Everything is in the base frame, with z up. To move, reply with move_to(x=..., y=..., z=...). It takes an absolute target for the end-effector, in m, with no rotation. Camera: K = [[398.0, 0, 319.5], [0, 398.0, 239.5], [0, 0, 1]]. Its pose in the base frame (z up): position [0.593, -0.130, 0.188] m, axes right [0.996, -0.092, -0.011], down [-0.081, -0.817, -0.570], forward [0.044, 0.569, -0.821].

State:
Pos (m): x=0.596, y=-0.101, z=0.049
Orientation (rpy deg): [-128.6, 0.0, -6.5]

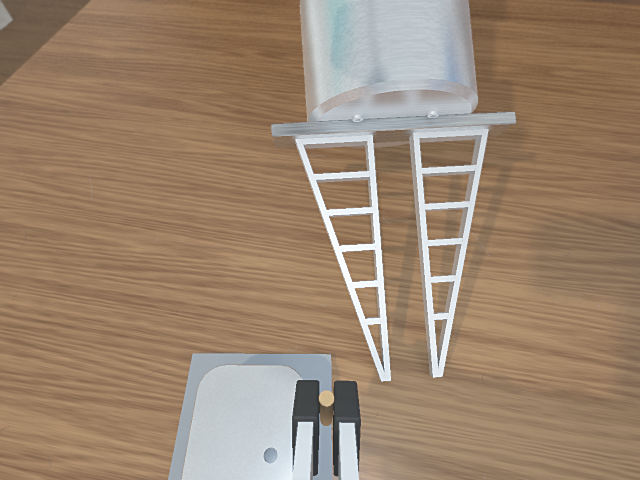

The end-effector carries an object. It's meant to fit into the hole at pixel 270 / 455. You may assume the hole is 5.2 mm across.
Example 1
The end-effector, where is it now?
x=0.596, y=-0.101, z=0.049
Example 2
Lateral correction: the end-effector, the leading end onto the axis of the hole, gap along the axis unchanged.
move_to(x=0.574, y=-0.110, z=0.049)
